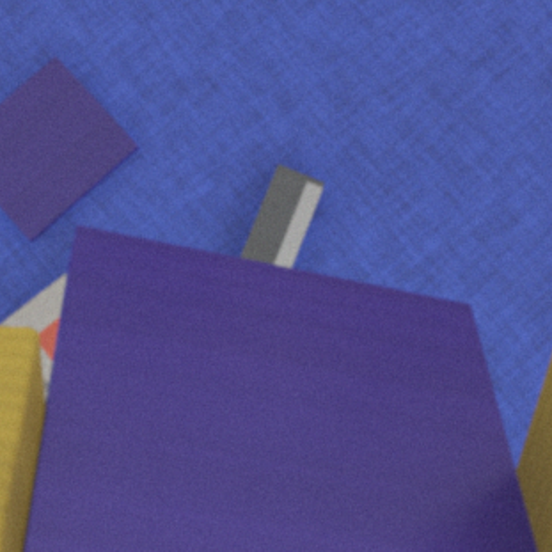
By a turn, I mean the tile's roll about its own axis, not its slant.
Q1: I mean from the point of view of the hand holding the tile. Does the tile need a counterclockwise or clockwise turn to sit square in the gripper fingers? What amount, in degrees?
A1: 13 degrees counterclockwise

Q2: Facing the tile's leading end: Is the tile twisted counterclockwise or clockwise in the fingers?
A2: counterclockwise

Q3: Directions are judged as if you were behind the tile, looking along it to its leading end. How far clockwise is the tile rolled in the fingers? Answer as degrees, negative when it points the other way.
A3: 13

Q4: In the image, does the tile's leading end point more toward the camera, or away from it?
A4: away

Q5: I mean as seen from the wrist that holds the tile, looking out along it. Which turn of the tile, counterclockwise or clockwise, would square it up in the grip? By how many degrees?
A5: 13 degrees counterclockwise
